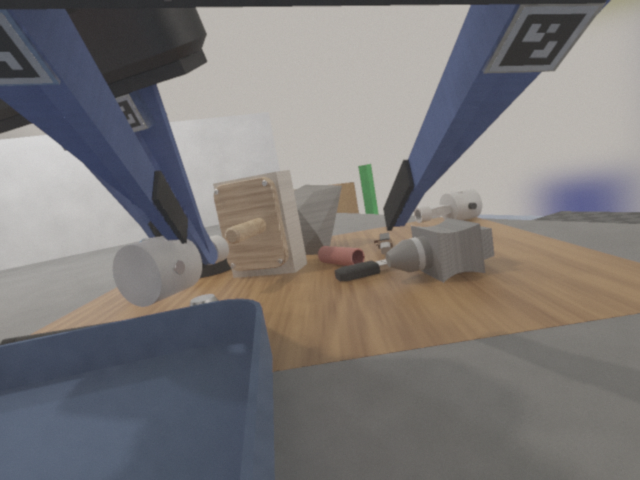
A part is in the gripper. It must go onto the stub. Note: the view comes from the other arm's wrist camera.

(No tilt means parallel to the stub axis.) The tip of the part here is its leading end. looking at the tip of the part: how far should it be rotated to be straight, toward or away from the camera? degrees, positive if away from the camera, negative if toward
+2°
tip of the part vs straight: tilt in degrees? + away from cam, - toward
-2°
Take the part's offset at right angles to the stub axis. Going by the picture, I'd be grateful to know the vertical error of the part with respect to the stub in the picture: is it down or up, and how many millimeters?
Down, 4 mm
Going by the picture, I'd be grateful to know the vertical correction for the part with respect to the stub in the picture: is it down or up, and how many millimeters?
Up, 4 mm
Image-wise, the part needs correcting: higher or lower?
Higher
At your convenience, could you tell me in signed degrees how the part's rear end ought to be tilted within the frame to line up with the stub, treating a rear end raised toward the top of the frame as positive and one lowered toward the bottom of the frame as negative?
-2°
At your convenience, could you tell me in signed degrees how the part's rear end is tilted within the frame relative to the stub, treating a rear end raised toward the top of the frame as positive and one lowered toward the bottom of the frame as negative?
+2°
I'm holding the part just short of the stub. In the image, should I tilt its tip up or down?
Up
